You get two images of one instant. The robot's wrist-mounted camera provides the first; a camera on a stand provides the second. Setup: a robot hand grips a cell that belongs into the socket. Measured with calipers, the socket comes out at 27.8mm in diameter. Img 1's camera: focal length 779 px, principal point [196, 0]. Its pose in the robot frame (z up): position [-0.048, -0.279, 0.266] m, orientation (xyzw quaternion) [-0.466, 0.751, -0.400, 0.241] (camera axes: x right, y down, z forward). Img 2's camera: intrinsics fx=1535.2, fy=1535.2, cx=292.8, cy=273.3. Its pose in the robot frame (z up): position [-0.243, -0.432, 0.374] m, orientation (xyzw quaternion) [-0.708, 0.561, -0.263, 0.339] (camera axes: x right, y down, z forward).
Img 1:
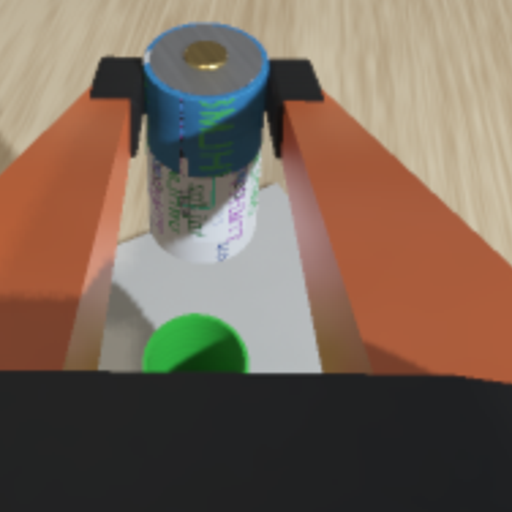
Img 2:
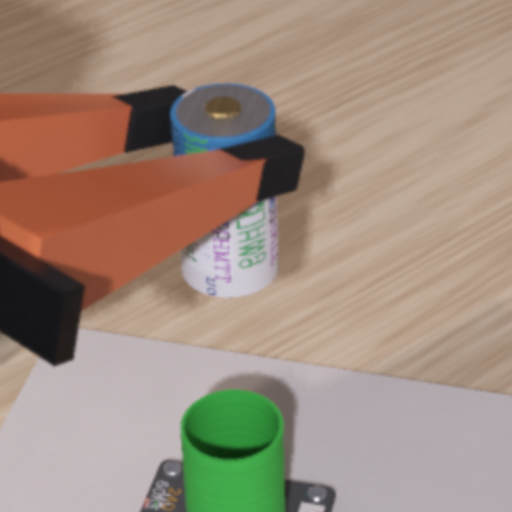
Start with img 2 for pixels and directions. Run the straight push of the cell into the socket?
No. Move the cell 2 mm left. Then guide it straight in.
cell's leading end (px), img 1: [202, 219]
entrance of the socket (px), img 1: [196, 361]
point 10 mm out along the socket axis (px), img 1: [196, 340]
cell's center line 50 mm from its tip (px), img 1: [206, 58]
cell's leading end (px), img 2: [230, 267]
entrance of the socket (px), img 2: [231, 425]
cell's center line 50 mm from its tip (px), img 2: [223, 110]
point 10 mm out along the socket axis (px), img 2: [230, 400]
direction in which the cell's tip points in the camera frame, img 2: [0.01, 0.78, 0.63]
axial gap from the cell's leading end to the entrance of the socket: 59 mm
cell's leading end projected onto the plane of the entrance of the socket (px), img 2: [237, 423]
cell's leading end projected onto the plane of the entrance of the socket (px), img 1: [198, 356]
